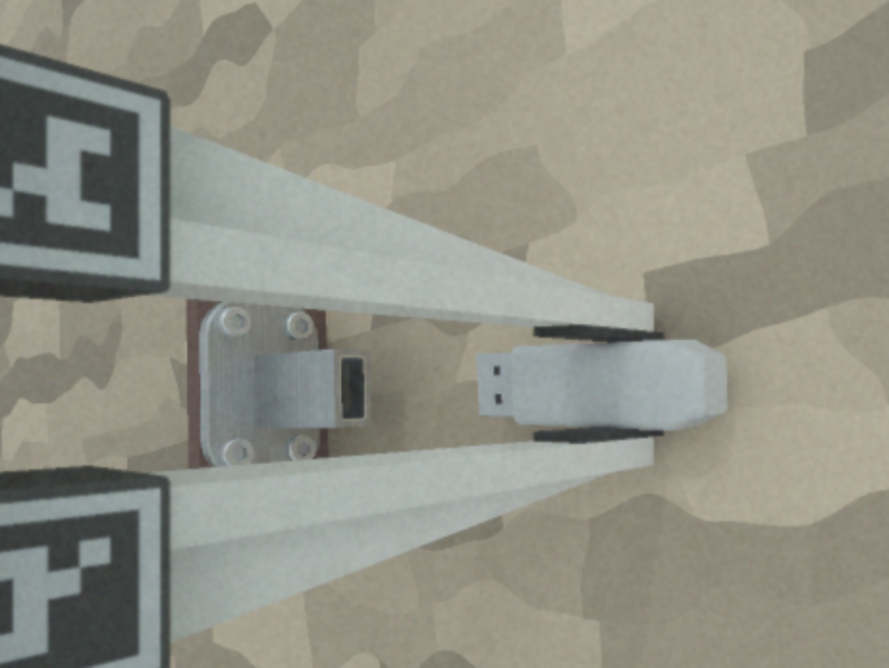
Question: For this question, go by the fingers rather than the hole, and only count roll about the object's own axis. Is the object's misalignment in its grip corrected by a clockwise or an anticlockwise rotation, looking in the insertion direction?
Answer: Clockwise
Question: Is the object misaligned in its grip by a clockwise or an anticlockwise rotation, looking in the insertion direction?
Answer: Anticlockwise
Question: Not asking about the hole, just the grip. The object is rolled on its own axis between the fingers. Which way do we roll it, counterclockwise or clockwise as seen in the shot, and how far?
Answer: Clockwise, 3.3°
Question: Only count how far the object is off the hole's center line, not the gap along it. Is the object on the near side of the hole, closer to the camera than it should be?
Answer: No
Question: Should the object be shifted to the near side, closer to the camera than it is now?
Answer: Yes
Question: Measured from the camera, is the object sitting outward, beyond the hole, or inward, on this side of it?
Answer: Outward
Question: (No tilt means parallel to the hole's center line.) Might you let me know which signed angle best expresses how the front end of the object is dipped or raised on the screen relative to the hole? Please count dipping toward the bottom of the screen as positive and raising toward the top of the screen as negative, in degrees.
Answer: -1.6°
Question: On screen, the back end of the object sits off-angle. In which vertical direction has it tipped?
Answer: Down
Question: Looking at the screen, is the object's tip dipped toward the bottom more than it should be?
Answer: No
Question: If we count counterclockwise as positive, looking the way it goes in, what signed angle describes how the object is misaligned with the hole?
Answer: 3.3°
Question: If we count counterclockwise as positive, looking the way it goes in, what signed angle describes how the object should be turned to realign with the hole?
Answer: -3.3°
